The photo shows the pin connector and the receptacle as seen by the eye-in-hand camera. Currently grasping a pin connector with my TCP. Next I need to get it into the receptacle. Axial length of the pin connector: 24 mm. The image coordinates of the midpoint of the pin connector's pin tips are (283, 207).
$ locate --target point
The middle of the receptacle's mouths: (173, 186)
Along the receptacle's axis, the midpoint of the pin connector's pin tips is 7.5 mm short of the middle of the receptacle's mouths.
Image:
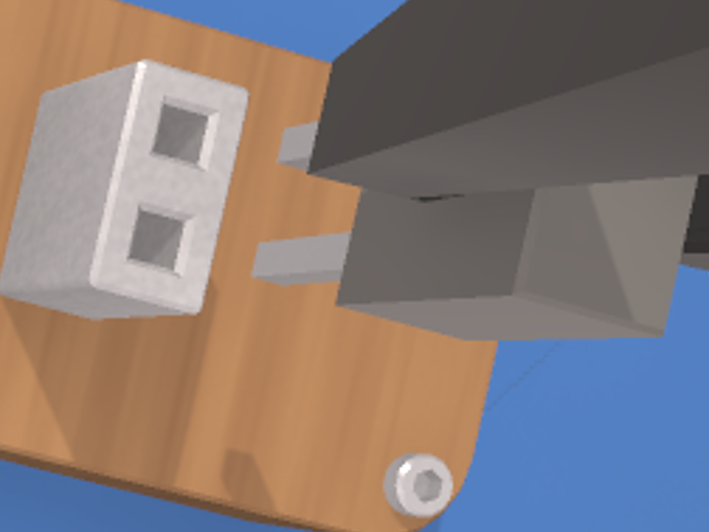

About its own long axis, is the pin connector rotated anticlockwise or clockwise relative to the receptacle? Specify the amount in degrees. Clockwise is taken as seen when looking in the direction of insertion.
0°

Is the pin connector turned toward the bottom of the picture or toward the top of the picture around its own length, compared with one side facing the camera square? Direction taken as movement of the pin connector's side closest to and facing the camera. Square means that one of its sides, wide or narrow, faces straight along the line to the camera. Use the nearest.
Up

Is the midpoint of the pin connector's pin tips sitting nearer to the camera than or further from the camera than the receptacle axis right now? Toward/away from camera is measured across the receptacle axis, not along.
Further

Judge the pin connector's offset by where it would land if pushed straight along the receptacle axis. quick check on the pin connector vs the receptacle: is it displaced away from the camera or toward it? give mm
away from the camera, 2.3 mm

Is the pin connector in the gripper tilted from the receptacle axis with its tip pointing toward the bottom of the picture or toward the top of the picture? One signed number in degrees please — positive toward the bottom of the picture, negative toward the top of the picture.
0

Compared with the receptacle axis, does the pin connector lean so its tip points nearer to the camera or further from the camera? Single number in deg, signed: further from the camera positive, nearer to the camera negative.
0

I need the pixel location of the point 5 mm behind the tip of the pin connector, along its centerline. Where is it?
(341, 198)

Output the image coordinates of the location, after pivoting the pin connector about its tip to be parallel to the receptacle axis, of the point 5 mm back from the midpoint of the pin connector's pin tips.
(341, 198)

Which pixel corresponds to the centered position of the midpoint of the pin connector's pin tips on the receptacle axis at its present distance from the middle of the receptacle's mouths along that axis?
(247, 172)
